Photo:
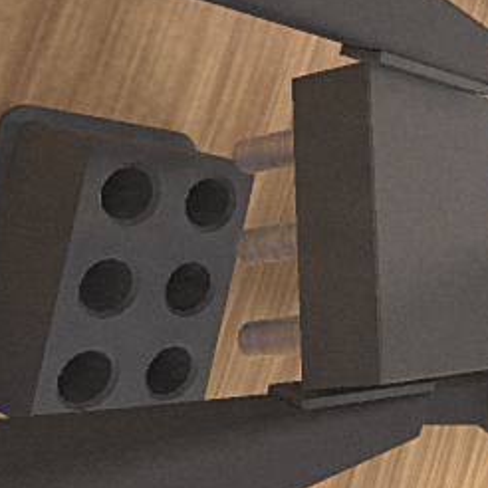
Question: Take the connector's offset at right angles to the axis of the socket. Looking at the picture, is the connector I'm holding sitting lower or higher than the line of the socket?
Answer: higher

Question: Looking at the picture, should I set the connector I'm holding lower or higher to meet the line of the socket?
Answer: lower

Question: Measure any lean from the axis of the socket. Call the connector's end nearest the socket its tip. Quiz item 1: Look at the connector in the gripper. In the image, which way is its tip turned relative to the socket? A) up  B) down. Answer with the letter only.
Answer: B

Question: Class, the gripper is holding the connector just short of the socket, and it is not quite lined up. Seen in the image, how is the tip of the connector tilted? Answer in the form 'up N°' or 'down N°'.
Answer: down 18°

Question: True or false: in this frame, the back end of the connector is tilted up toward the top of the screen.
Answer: True

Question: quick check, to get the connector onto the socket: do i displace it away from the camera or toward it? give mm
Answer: toward the camera, 6.6 mm

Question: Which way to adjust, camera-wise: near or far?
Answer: Near.
